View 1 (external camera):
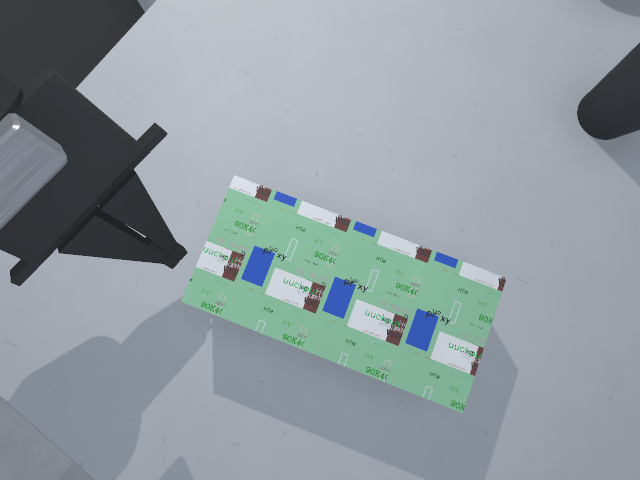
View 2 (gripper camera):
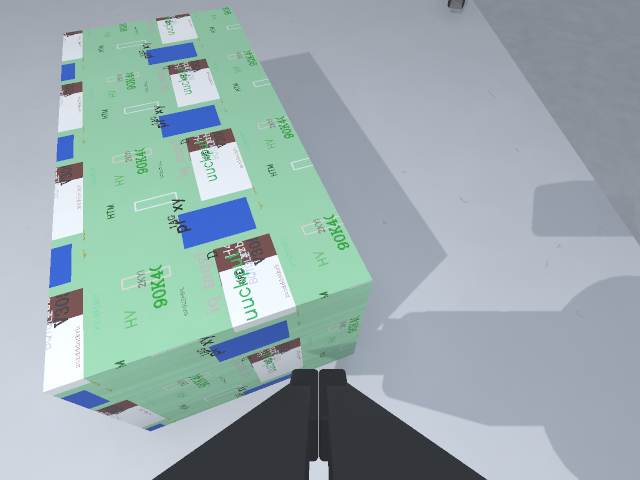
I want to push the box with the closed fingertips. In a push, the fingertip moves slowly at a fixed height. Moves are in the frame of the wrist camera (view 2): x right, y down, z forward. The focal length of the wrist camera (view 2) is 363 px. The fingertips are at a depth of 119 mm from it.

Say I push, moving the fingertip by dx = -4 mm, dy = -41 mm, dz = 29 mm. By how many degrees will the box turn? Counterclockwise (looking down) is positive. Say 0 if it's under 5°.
7

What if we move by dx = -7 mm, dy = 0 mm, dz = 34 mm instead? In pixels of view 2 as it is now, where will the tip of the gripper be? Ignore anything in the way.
(301, 353)

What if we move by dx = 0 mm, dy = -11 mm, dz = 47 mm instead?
(319, 319)

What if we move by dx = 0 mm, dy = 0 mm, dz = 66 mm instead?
(319, 333)
